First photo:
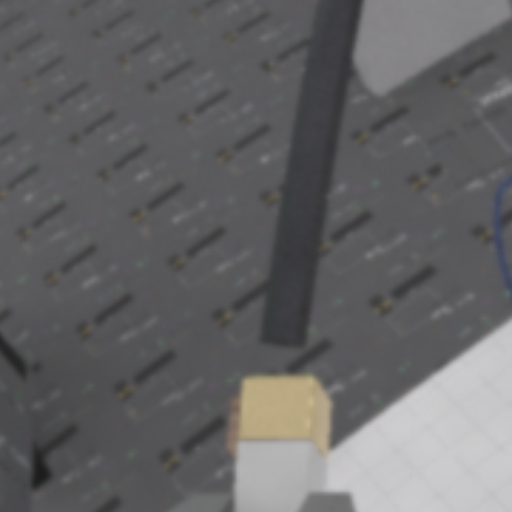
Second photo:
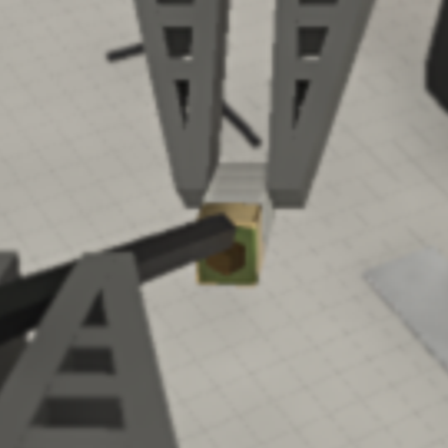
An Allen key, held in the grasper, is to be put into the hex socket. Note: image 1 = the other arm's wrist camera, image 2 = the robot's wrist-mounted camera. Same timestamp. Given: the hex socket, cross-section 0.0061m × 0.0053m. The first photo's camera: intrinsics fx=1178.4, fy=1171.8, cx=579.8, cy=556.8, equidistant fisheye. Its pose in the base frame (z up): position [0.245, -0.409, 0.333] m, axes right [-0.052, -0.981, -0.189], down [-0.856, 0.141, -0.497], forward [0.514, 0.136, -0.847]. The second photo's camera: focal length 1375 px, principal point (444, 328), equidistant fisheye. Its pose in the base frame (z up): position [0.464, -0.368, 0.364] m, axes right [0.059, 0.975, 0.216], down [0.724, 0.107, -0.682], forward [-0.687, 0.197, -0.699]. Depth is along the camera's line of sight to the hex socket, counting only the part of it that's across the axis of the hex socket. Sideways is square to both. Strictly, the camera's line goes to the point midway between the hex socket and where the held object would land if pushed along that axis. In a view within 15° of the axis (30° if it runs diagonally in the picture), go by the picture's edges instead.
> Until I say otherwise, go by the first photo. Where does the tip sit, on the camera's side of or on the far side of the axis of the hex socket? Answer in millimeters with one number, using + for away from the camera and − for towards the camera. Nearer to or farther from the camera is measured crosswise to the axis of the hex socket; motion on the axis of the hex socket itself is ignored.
-4.7
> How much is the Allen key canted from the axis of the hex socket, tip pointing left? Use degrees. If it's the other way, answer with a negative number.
3
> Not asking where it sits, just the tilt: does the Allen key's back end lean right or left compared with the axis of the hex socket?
right
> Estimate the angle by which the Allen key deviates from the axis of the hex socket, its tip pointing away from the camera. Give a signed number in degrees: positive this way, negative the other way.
18
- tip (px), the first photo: (282, 346)
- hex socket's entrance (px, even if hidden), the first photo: (288, 388)
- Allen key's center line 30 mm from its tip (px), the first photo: (324, 88)
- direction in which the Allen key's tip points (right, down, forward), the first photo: [-0.14, 0.99, 0.10]
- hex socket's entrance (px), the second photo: (225, 255)
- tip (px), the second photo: (219, 231)
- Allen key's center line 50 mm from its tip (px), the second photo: (74, 285)
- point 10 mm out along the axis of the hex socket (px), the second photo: (215, 287)
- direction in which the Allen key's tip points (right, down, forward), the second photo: [0.12, -0.17, 0.98]
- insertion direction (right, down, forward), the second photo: [-0.02, -0.45, 0.89]
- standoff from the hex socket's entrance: 3.3 mm
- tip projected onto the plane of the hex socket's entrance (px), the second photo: (222, 222)
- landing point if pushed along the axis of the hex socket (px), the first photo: (279, 374)
